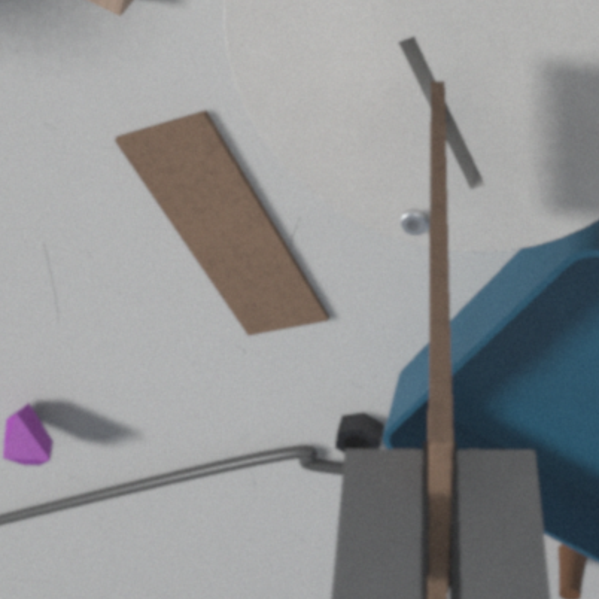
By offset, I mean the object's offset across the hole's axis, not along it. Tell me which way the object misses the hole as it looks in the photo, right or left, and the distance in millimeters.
Right, 1.2 millimeters
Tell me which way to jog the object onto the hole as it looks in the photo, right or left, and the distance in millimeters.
Left, 1.2 millimeters
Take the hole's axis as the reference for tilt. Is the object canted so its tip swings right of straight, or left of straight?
Left
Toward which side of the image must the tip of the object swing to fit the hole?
Right
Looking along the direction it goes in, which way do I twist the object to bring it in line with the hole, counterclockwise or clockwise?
Twist it 24.7° counterclockwise.
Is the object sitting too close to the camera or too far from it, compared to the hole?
Too far
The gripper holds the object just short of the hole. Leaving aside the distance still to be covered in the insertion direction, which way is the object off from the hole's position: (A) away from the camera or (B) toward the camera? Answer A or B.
A
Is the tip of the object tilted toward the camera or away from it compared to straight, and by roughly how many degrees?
Away from the camera, 6.6°
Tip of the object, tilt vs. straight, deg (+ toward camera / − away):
-6.6°
